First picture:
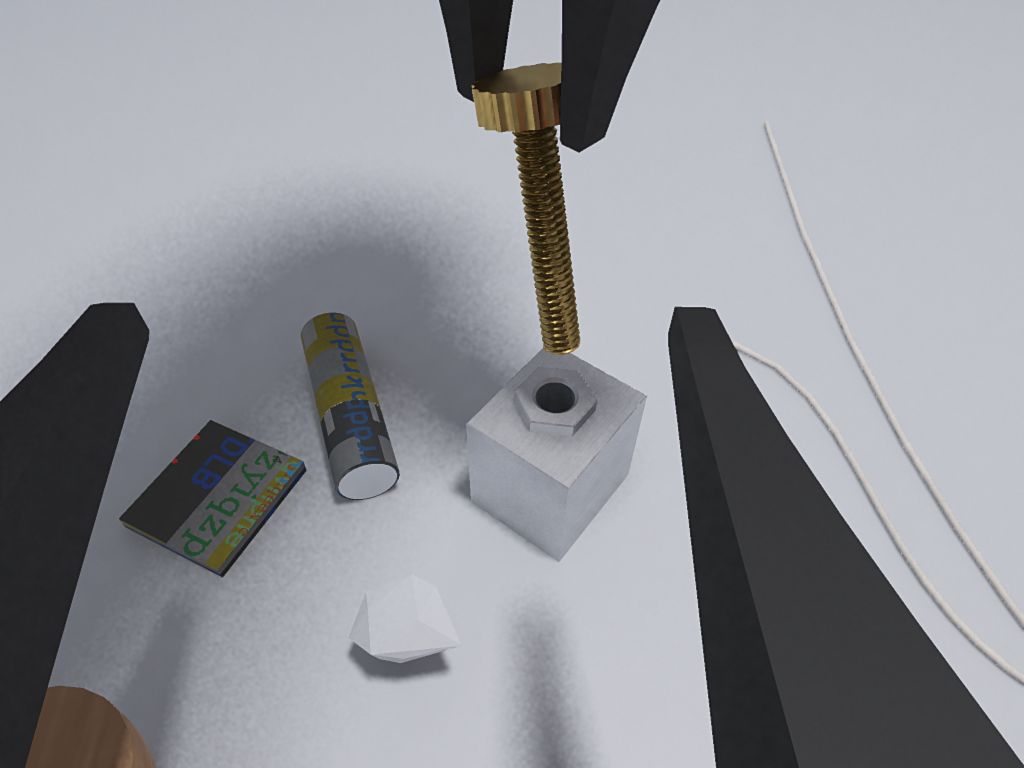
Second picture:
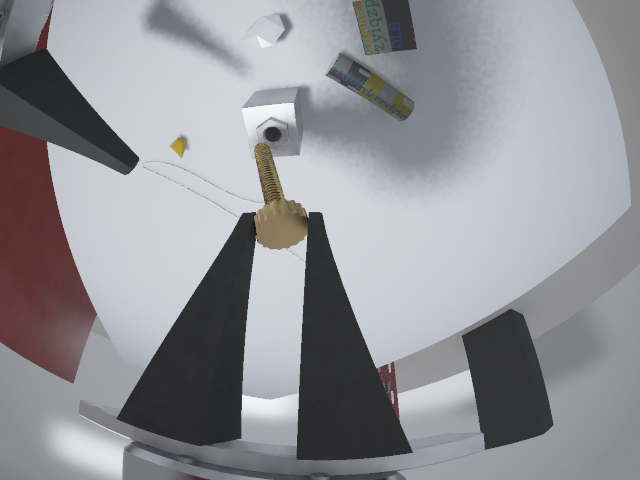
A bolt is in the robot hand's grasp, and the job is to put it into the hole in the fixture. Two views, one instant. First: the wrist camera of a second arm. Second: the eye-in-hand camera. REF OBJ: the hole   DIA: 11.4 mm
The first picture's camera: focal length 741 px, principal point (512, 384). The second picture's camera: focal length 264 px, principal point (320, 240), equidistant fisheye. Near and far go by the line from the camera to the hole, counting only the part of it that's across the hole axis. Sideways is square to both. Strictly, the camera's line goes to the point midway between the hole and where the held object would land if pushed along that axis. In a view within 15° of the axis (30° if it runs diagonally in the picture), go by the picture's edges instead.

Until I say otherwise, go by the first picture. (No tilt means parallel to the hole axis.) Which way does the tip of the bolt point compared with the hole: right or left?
Right
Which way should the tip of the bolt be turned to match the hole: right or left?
Left
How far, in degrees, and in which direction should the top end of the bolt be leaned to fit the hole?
11° to the right
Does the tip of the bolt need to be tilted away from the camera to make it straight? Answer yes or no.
yes
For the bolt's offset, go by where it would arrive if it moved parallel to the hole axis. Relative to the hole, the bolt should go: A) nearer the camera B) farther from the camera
B
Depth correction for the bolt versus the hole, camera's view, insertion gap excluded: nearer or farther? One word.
farther
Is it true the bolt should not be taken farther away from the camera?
No
